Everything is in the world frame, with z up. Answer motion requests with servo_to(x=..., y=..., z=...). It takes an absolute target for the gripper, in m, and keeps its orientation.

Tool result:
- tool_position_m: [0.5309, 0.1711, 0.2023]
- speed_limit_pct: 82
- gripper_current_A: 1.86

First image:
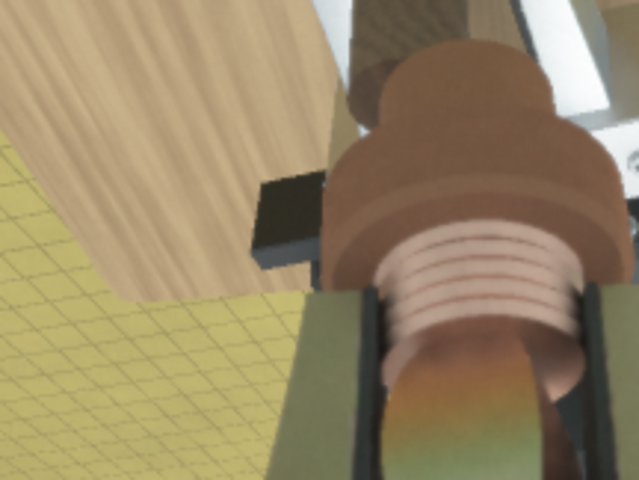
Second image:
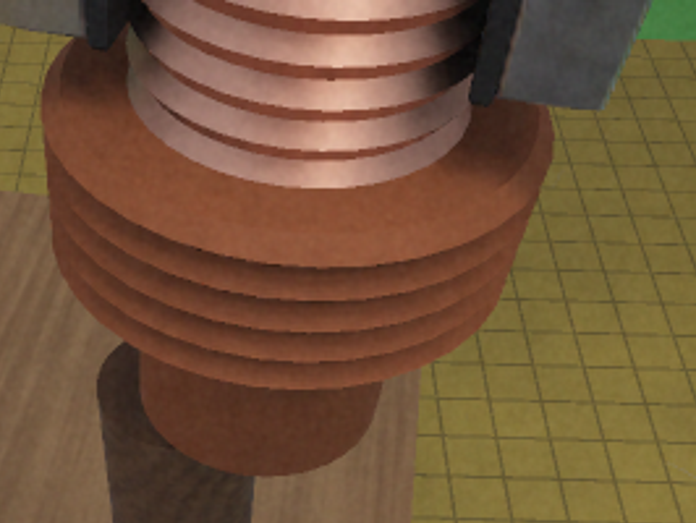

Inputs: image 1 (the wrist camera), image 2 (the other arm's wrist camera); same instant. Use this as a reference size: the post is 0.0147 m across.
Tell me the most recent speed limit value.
82%
